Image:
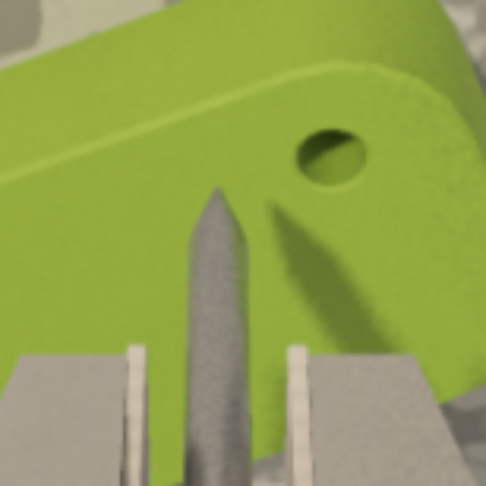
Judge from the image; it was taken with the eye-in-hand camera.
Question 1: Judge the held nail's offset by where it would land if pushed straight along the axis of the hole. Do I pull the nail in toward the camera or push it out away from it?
Push it out away from the camera, 3.8 mm.
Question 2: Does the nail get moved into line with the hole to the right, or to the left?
right
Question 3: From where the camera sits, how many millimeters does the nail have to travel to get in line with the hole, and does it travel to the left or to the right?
8.1 mm, to the right
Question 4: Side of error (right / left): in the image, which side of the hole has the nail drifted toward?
Left
